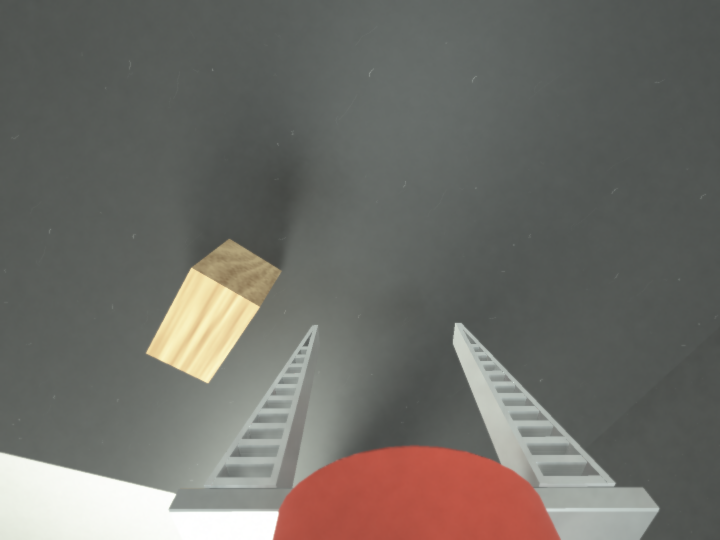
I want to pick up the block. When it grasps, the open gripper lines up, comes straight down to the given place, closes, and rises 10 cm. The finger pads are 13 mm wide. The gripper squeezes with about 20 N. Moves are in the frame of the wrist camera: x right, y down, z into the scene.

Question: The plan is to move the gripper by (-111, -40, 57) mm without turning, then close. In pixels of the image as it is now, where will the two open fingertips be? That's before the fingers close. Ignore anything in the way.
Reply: (180, 264) and (279, 262)

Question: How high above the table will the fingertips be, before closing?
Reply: 15 mm

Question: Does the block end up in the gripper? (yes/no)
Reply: no
